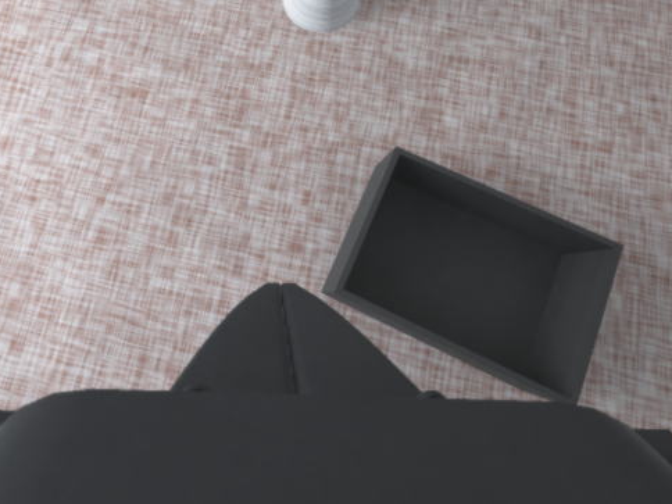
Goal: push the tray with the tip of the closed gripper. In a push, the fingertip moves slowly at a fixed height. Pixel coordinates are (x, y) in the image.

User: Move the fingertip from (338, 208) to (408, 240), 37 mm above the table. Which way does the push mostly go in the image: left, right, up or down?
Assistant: right

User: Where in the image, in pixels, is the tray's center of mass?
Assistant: (455, 271)

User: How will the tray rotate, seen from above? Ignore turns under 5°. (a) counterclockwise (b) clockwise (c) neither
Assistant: c
